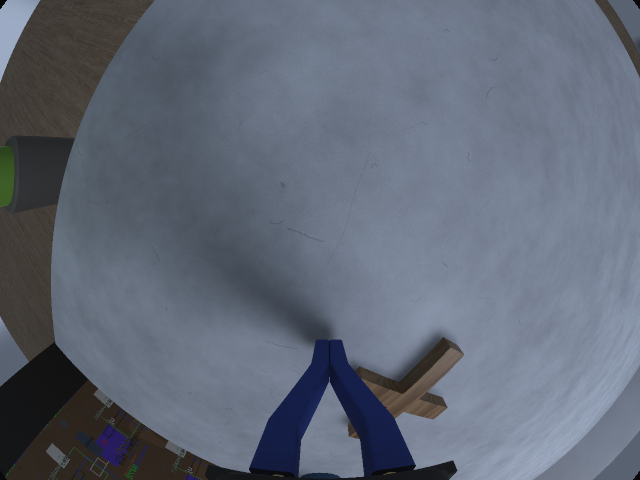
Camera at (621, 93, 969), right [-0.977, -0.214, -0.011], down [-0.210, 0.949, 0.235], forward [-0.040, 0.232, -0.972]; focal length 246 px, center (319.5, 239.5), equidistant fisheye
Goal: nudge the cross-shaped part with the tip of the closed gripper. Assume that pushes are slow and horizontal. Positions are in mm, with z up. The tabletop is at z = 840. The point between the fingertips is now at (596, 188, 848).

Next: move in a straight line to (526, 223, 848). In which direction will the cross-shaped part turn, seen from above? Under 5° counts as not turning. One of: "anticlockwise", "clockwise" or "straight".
straight

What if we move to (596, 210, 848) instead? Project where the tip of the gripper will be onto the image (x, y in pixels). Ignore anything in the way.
(321, 373)

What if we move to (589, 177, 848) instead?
(343, 338)
